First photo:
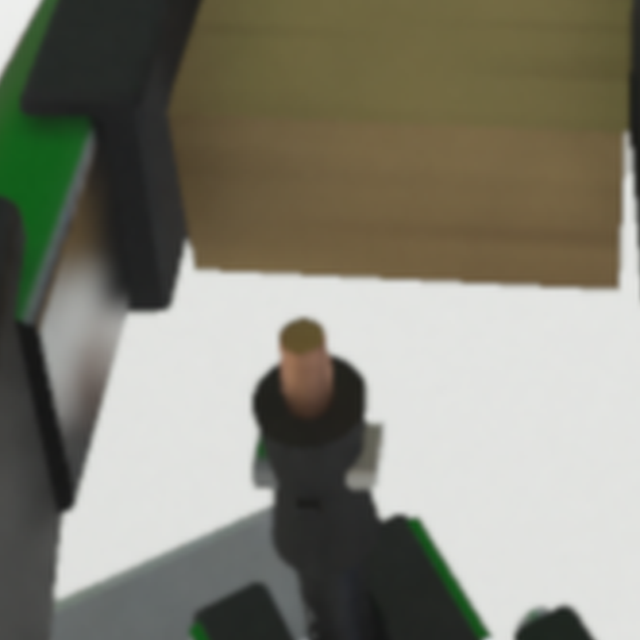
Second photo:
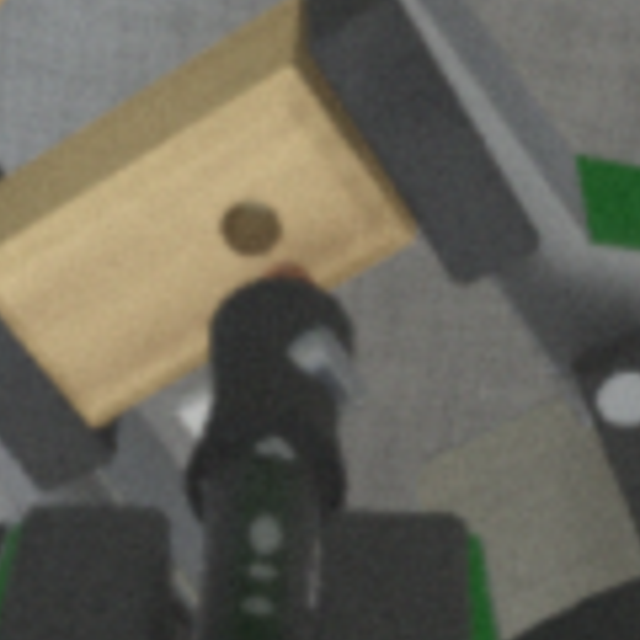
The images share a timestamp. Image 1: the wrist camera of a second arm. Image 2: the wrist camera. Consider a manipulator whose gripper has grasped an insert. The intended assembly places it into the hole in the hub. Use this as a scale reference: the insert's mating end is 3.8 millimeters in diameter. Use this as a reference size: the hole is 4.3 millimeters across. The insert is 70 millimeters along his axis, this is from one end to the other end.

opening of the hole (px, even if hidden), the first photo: (342, 210)
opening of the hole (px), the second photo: (251, 229)
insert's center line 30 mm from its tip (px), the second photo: (260, 537)
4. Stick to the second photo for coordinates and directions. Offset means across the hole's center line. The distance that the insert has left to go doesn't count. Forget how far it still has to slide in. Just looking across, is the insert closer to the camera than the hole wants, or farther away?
closer
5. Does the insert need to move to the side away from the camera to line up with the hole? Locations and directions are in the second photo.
Yes
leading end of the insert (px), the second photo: (287, 287)
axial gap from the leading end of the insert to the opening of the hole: 14.1 mm
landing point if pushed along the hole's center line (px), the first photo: (284, 204)
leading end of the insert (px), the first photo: (301, 335)
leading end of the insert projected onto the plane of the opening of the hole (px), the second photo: (297, 195)
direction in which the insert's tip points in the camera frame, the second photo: [0.02, -0.57, 0.82]
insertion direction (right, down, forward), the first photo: [-0.01, -0.79, -0.62]
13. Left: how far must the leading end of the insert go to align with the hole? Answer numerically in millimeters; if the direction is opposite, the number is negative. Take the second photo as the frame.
2.9
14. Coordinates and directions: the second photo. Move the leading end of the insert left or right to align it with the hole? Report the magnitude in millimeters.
left, 2.9 mm
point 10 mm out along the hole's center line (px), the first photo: (351, 305)
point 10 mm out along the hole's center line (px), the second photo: (242, 294)
